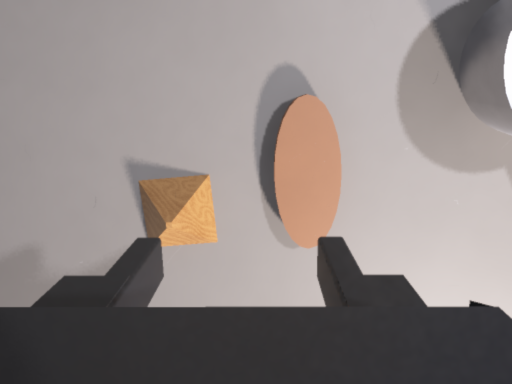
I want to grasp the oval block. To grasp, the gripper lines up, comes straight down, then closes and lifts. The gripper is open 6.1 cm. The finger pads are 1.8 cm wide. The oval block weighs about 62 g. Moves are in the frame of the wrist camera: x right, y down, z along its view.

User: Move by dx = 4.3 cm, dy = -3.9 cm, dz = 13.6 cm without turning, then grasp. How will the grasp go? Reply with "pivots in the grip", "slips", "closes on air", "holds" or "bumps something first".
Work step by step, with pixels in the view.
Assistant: Open fingertips: (264, 173) and (347, 173)
Their height above the table: 0.8 cm
Way in: clear.
The fingers overlap it by 0.8 cm from their tips.
Width at the pads: 4.7 cm
Once gripped, the pads press on it head-on.
Weight: about 62 g
Center of mass: (306, 172), 0.1 cm horizontally from the middle of where it's gripped
The pads can hold that.
Answer: holds
